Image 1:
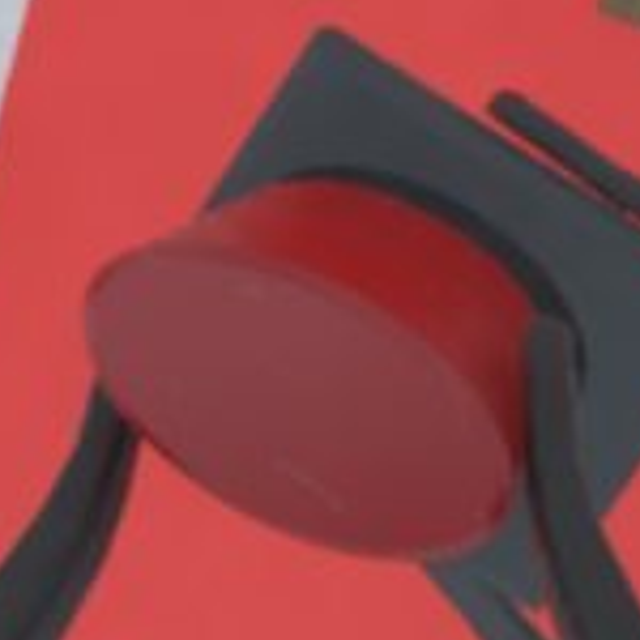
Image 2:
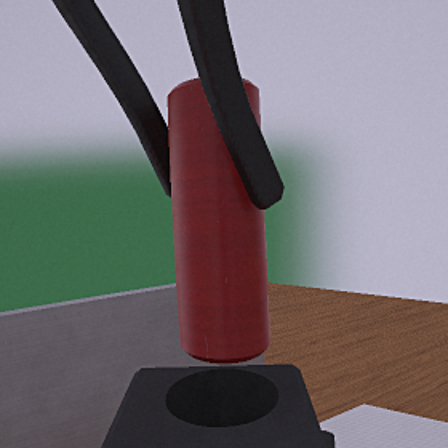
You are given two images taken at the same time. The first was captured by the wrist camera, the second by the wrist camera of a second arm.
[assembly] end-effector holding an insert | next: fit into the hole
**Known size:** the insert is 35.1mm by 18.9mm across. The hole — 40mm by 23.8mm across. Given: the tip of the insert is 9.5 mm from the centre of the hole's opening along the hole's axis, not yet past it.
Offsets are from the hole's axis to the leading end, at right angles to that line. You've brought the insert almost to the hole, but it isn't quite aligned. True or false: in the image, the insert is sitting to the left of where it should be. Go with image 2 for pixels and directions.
False
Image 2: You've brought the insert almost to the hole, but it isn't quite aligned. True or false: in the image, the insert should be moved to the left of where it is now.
True
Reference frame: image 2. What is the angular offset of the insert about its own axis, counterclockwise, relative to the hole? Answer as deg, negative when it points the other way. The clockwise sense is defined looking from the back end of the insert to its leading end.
4
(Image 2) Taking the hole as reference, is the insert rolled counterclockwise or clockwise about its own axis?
counterclockwise
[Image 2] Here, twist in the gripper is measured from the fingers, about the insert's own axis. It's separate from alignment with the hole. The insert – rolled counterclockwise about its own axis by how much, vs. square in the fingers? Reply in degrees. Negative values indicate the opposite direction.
-28
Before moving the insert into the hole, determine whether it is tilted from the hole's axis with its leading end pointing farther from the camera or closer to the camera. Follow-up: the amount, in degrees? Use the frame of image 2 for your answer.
closer, 3°
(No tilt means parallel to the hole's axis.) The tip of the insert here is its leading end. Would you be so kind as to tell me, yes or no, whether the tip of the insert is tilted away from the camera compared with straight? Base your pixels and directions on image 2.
No
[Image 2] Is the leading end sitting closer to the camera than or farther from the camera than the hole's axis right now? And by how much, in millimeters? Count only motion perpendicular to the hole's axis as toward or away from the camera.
farther, 2.8 mm
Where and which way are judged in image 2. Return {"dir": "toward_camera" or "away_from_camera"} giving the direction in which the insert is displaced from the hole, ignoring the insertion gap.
{"dir": "away_from_camera"}
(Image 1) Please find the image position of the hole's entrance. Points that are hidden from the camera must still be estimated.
[414, 306]
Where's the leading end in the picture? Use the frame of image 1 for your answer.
[389, 297]
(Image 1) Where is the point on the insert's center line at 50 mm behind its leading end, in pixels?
[300, 396]
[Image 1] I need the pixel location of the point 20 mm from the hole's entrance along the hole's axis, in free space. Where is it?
[400, 339]
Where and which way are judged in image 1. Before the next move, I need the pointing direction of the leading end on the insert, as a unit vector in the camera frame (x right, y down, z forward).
[0.11, 0.03, 0.99]
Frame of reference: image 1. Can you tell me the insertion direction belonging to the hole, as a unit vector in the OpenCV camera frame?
[0.06, 0.02, 1.00]
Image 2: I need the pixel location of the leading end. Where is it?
[225, 347]
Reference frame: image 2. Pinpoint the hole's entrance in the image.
[222, 394]
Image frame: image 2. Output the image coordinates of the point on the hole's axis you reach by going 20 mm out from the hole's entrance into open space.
[218, 300]
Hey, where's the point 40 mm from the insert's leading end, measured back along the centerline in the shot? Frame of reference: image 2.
[215, 156]
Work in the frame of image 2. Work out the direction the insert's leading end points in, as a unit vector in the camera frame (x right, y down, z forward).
[0.04, 0.99, 0.14]
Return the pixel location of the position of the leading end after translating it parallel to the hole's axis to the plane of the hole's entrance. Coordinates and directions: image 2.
[226, 390]
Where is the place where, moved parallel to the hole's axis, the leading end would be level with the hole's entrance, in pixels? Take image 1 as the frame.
[396, 284]
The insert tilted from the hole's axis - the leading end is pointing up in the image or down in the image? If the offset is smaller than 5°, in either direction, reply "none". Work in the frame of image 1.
none
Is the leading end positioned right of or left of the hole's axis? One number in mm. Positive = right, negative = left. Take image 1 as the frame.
-1.9
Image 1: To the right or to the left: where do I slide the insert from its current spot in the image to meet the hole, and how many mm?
To the right, 1.9 mm
